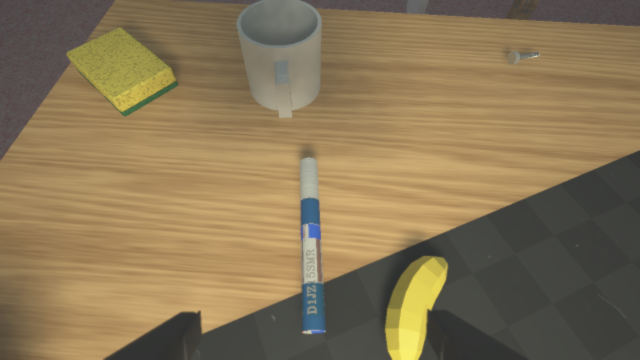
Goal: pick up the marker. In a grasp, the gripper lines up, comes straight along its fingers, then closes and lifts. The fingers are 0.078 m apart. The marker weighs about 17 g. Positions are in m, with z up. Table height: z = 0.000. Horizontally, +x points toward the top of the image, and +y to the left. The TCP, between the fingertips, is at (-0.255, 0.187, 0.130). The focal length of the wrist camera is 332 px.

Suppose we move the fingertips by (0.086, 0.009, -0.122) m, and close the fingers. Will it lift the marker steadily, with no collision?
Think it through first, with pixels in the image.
Open fingertips: (255, 231) and (353, 231)
Their height above the table: 0.009 m
Way in: clear.
The fingers overlap it by 0.014 m from their tips.
Width at the pads: 0.015 m
Once gripped, the pads press on it head-on.
Weight: about 17 g
Center of mass: (310, 235)
The pads can hold that.
Answer: Yes.
